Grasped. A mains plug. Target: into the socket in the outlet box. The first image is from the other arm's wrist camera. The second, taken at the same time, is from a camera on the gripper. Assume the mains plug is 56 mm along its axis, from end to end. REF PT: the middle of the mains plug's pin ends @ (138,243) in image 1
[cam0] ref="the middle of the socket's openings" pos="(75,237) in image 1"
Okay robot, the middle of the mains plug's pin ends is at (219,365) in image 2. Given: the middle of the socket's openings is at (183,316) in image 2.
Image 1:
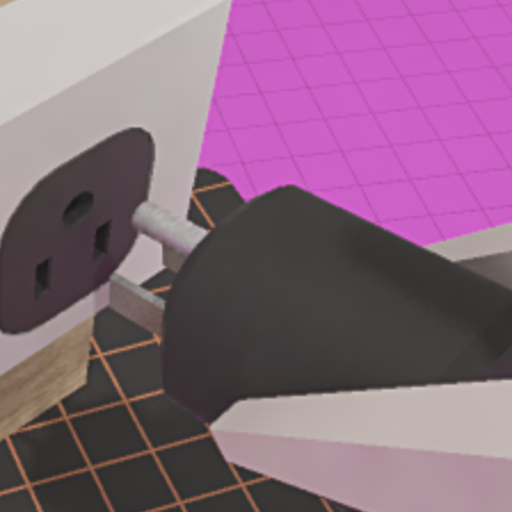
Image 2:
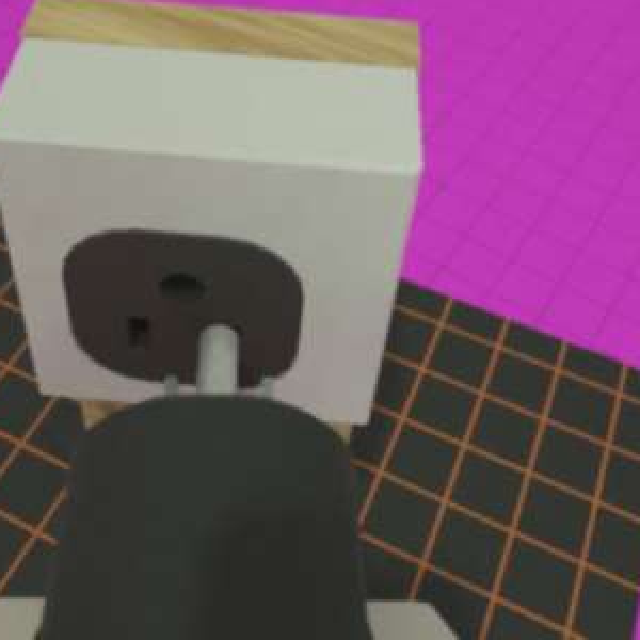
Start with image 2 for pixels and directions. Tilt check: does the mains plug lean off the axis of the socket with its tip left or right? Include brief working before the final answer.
Tip at (219,365)
30 mm back along its center line: (209,592)
If it were straight, that would be at (187,603)
The difference has a component of 19.2 px right
At about 9.38 px/mm, that's 19.2 / 9.38 = 2.0 mm
Its tail end leans asin(2.0 / 30) = 4° that way, so its tip points left
So: Left
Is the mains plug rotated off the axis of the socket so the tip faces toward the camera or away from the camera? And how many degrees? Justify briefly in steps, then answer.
Tip at (219,365)
30 mm back along its center line: (209,592)
If it were straight, that would be at (187,603)
The difference has a component of 12.0 px toward the camera
At about 3.81 px/mm, that's 12.0 / 3.81 = 3.1 mm
Its tail end leans asin(3.1 / 30) = 6° that way, so its tip points away from the camera
So: Away, 6 degrees
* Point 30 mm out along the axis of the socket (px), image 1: (217,350)
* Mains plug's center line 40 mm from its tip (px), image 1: (365,370)
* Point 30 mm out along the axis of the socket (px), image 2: (145,530)
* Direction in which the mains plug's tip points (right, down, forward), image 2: [0.00, -0.59, 0.80]
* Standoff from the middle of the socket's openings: 7.8 mm
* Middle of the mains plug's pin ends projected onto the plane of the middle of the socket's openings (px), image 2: (226,316)
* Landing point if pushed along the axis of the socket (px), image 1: (103,215)
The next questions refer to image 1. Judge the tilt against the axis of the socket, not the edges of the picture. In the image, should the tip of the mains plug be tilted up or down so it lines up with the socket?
up
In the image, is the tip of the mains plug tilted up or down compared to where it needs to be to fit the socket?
down
